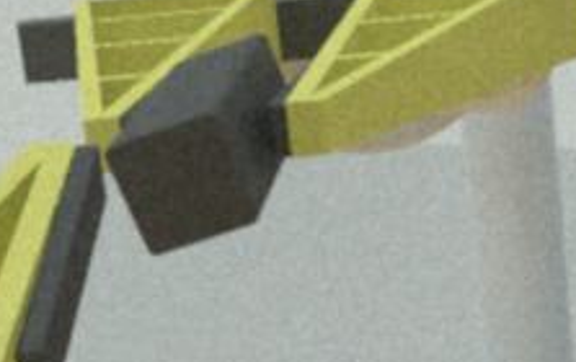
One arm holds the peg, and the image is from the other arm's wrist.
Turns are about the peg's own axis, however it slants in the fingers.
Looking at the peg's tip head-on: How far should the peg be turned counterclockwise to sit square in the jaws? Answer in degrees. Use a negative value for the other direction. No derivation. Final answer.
-14
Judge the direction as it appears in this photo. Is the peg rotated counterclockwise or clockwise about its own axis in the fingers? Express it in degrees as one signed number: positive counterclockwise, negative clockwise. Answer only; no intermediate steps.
14
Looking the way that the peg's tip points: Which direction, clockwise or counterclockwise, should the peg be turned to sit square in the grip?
counterclockwise
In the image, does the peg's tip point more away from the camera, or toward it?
toward
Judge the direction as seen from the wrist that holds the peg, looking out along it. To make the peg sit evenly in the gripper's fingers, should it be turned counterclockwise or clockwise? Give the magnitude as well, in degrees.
14 degrees counterclockwise
